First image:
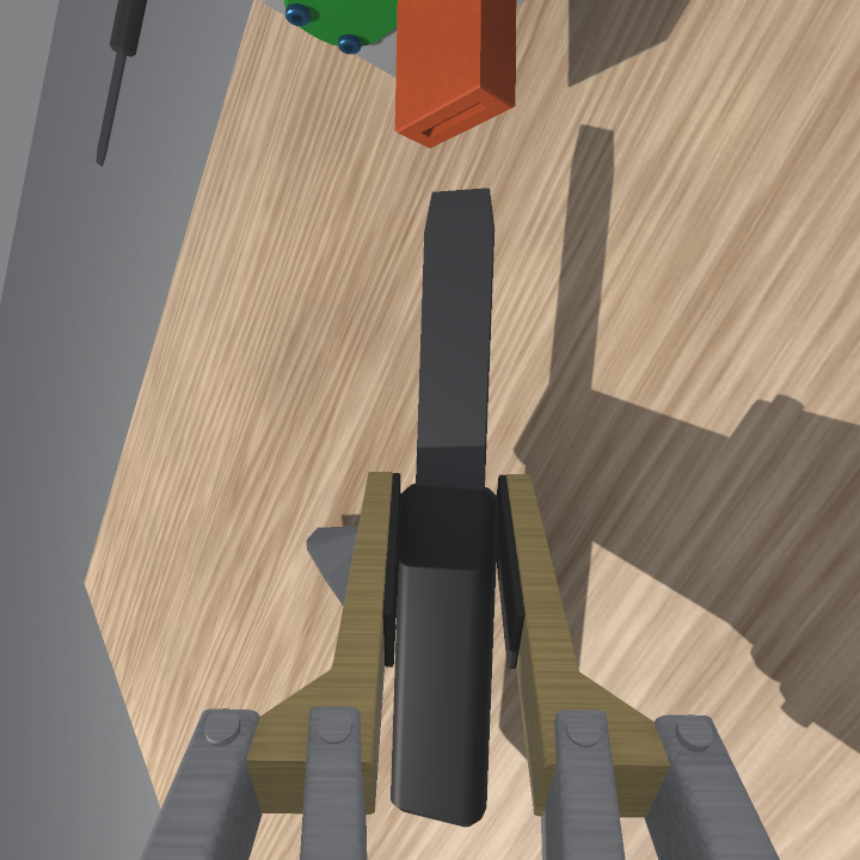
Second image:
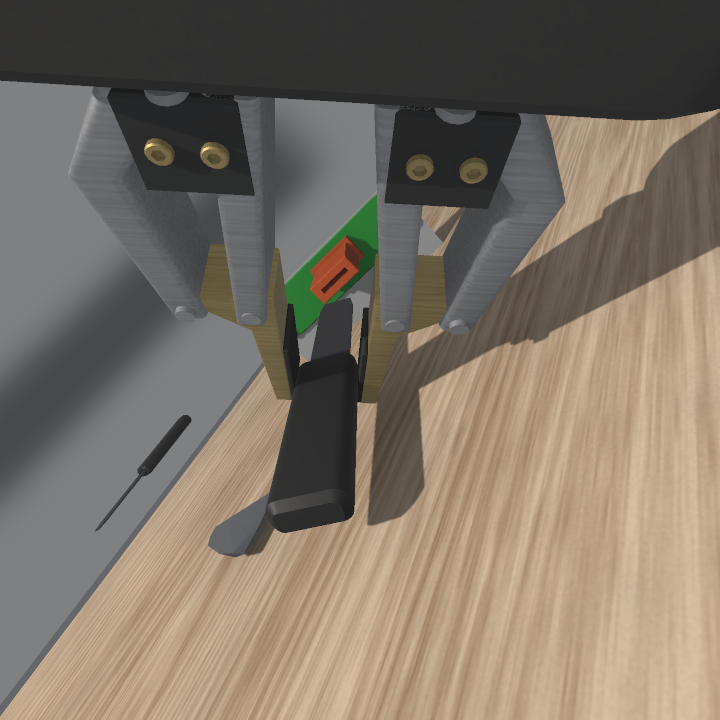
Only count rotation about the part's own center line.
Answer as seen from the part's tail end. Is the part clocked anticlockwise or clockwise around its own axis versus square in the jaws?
anticlockwise
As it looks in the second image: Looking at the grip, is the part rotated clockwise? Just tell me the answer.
no
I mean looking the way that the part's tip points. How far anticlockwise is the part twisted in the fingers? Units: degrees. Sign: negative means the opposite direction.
19
